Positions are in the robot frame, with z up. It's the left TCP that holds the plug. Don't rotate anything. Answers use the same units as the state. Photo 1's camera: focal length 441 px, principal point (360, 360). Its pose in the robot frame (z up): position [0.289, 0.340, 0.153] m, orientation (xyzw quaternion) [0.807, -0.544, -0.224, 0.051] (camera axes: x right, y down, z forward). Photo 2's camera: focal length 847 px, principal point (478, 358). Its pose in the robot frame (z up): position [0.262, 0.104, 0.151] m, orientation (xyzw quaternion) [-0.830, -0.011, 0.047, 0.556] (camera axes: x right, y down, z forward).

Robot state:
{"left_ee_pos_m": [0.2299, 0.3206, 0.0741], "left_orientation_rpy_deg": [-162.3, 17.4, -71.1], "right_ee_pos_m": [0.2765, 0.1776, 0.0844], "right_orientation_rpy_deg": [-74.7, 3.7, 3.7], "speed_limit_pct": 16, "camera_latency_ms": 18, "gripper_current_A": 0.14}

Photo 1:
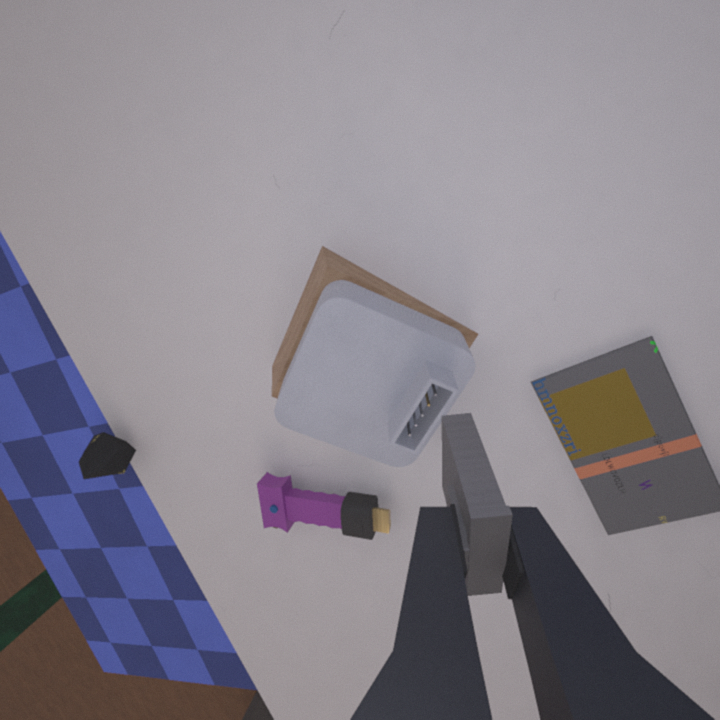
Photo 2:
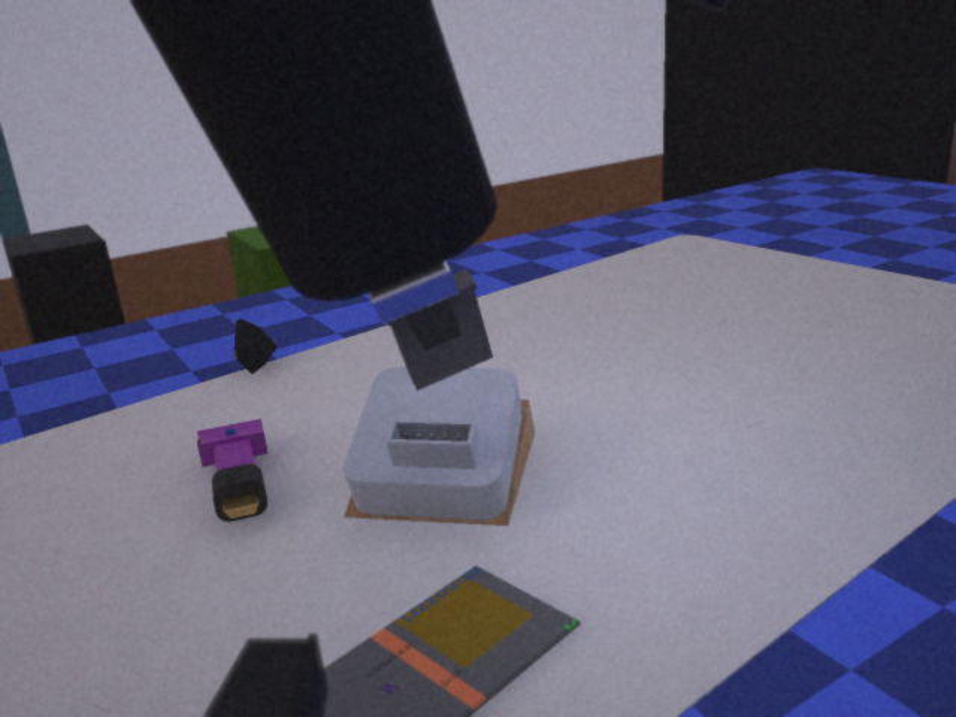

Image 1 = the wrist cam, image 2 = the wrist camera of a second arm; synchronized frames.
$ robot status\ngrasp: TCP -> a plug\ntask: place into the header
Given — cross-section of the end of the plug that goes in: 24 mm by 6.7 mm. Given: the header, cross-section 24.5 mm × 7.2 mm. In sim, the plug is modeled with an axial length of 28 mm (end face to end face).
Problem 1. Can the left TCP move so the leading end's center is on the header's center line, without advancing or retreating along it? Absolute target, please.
[0.2194, 0.3215, 0.0740]

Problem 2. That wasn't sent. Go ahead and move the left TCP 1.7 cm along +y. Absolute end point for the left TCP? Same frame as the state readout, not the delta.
[0.2299, 0.3376, 0.0741]
